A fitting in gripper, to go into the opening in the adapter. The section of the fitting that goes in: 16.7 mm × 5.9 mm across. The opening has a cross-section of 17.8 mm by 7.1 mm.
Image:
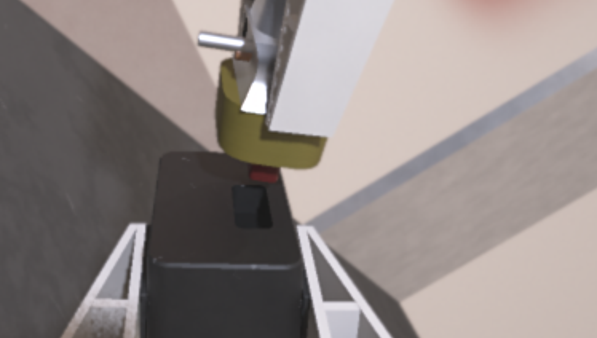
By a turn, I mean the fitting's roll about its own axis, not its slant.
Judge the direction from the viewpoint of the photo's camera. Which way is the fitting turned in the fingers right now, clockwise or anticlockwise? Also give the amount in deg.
5.2° clockwise
